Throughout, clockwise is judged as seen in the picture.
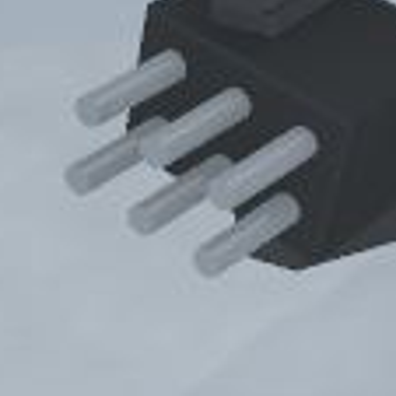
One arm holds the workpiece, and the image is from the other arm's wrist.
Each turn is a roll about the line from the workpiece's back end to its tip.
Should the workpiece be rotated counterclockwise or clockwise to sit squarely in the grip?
counterclockwise

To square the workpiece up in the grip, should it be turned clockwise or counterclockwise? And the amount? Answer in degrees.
counterclockwise, 17 degrees
